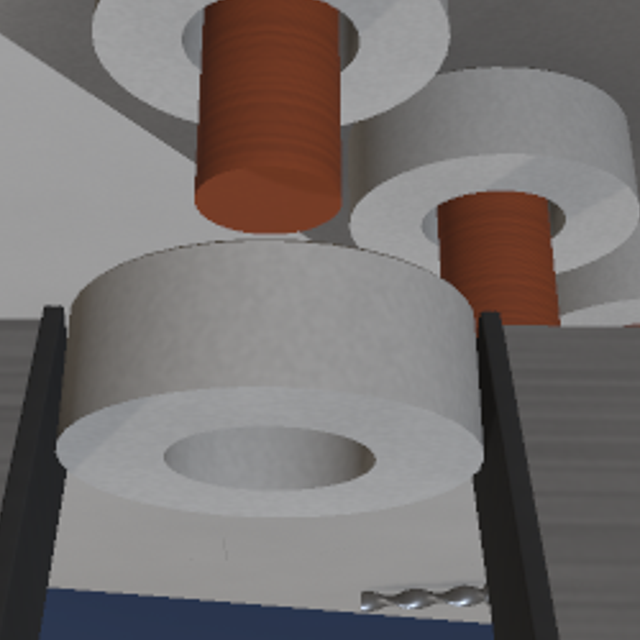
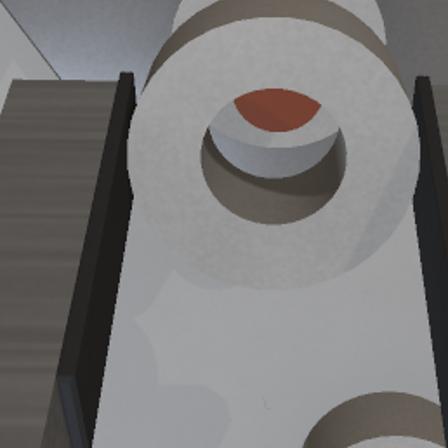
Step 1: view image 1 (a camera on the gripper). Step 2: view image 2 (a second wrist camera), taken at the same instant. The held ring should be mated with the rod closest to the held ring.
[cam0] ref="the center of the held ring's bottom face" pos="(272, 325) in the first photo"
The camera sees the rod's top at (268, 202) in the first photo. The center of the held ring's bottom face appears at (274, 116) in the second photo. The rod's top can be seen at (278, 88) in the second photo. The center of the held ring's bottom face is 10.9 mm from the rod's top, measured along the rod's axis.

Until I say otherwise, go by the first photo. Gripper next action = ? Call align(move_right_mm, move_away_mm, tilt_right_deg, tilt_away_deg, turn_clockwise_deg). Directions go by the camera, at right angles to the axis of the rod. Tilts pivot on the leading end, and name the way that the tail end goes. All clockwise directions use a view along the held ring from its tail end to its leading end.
align(-0.5, -0.7, 0, 0, 0)

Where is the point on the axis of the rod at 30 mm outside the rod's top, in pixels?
(261, 564)

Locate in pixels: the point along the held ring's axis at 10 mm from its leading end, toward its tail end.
(270, 445)

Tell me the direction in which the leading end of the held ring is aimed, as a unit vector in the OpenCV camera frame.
[0.01, -0.83, 0.55]

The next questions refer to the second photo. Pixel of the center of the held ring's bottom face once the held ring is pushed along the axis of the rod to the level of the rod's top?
(274, 83)

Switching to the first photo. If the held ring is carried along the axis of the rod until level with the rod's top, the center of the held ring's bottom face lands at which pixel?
(273, 206)
